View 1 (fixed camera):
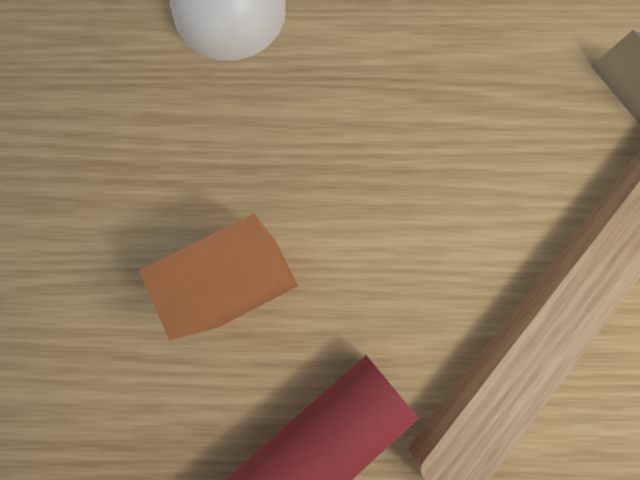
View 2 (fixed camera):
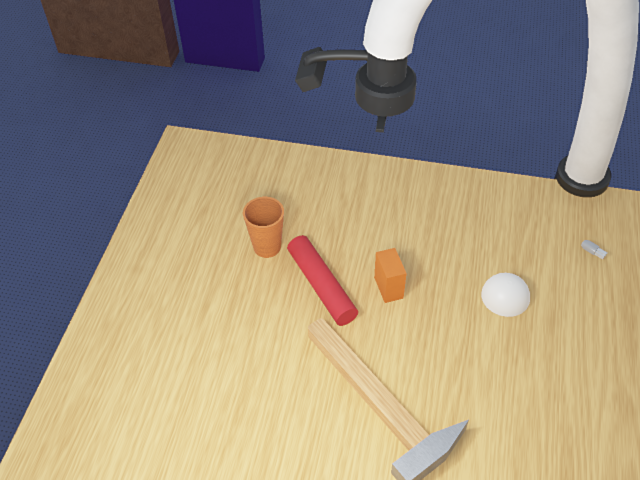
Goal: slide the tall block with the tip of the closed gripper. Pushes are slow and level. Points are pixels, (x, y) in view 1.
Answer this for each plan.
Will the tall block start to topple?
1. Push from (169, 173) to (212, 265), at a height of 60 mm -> Yes.
